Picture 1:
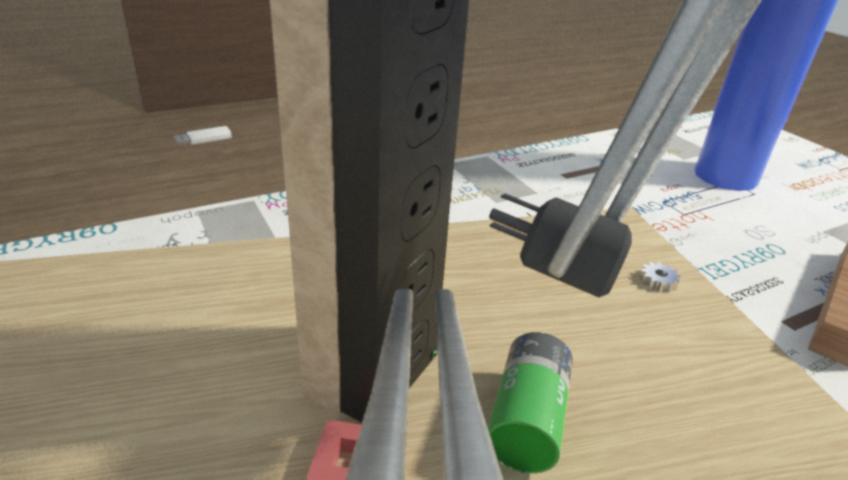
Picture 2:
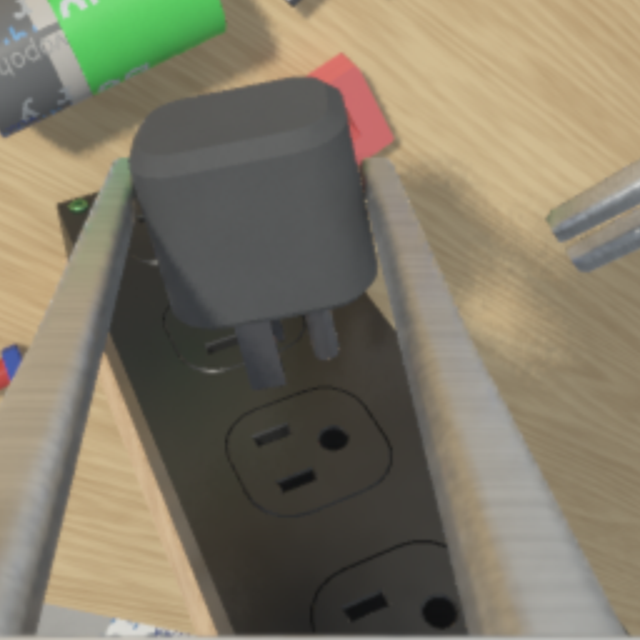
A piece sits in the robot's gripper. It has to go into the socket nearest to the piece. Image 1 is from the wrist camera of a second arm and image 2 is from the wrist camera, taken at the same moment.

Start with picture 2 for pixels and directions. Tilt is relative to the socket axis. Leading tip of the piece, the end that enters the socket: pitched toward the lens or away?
Toward the lens
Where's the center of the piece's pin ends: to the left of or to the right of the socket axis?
Left
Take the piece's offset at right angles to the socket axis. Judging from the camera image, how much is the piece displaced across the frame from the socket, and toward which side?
0.8 mm toward the left
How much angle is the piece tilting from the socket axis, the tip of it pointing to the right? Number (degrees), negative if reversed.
7.9
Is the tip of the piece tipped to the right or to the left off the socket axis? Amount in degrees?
Right, 7.9°
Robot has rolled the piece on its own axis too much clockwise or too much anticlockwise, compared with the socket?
clockwise
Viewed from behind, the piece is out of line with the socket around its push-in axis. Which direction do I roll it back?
Counterclockwise
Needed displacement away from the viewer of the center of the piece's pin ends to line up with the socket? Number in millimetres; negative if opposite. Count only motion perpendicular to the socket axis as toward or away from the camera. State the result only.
6.3
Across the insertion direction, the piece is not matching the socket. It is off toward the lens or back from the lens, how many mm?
Toward the lens, 6.3 mm.
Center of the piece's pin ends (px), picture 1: (493, 211)
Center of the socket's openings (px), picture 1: (421, 203)
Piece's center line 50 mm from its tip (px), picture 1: (615, 261)
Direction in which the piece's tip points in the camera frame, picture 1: [-0.89, -0.39, 0.24]
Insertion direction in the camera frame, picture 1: [-0.86, -0.31, 0.39]
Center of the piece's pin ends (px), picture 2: (296, 358)
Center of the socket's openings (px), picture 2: (307, 447)
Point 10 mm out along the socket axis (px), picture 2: (305, 413)
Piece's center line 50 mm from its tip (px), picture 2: (235, 123)
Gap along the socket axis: 31.1 mm
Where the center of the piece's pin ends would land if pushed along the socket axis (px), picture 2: (305, 473)
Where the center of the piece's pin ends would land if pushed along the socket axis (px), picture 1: (425, 189)
